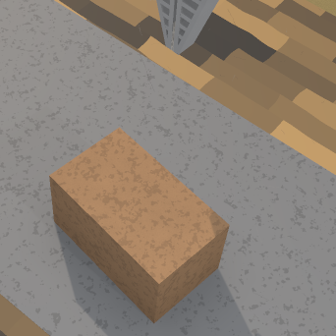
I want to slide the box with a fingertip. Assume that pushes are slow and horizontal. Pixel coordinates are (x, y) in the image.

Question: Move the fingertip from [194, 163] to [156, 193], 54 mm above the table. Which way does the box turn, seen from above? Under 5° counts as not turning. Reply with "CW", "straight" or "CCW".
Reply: straight
